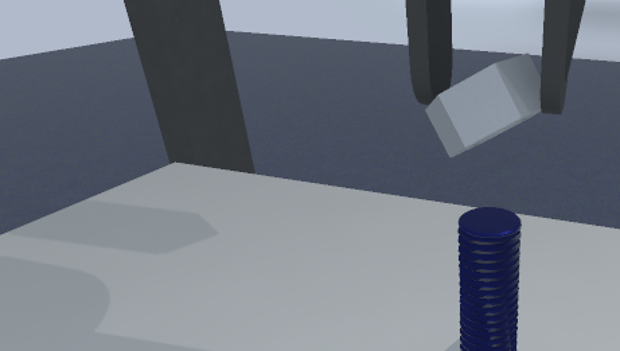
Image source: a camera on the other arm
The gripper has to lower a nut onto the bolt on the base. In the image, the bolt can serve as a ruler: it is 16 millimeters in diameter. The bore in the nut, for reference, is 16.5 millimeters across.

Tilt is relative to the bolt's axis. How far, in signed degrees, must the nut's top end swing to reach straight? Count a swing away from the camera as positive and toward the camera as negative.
-19°

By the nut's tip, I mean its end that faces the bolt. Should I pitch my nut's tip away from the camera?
Yes.

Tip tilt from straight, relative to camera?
19° toward the camera.

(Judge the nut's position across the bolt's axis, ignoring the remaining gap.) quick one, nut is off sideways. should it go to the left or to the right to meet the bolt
to the left

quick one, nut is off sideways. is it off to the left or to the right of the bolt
to the right

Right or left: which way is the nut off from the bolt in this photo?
It's off to the right.

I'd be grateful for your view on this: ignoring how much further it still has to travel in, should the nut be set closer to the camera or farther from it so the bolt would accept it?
closer

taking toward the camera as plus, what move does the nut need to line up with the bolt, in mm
+15.4 mm

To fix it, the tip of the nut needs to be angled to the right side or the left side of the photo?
It needs to be angled to the left side.

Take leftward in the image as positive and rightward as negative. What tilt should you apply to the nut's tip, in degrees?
28°

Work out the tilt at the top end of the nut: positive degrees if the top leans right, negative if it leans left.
-28°
